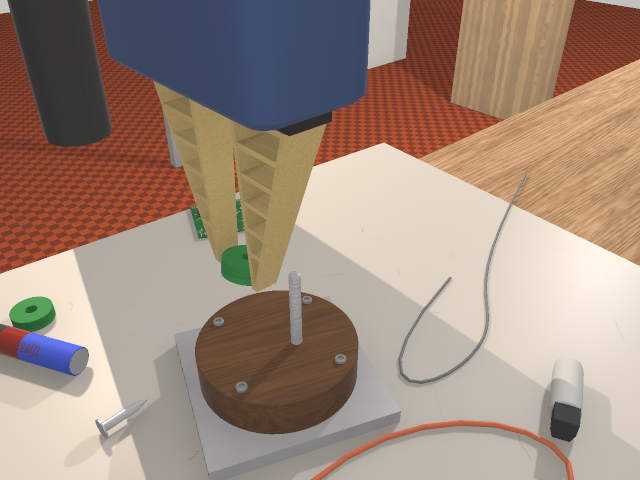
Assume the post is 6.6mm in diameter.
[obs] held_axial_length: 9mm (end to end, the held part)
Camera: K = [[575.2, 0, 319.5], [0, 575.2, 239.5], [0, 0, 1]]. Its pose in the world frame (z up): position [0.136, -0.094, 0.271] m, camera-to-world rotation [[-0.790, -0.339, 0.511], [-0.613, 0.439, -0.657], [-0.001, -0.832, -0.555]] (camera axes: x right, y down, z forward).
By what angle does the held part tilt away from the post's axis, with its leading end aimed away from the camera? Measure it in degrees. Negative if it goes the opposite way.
-8.7
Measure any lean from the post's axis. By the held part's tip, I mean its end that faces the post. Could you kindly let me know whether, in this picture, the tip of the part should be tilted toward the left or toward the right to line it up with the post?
The tip should be tilted toward the right.
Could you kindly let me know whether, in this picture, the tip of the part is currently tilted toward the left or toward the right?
The tip is tilted toward the left.
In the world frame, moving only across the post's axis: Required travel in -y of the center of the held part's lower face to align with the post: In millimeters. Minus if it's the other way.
25.7
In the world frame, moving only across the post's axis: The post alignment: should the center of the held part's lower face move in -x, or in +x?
-x
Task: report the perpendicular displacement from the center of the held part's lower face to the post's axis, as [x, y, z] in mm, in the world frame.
[-7.7, -25.7, 0.0]
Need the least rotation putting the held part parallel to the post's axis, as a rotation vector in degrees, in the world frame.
[-11, -1, 0]
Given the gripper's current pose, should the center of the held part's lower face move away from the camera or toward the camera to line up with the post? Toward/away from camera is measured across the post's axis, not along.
away
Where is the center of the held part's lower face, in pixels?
(249, 272)
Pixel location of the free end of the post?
(294, 272)
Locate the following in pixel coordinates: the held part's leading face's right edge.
(277, 273)
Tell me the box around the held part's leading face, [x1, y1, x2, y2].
[221, 259, 276, 286]
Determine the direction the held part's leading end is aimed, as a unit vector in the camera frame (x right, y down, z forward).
[-0.10, 0.91, 0.41]
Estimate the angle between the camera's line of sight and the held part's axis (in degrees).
62.0°
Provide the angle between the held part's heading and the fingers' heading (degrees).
10.9°
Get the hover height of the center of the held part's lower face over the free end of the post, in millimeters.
12.0 mm
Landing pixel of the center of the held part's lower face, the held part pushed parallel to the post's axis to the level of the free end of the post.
(250, 291)
